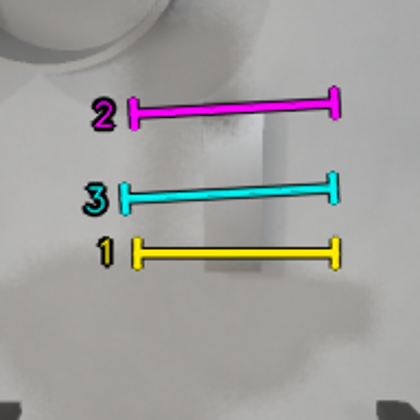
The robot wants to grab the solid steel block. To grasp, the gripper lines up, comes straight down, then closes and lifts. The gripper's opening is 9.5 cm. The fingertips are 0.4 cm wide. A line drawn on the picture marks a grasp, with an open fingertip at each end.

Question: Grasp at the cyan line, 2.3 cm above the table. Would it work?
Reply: No
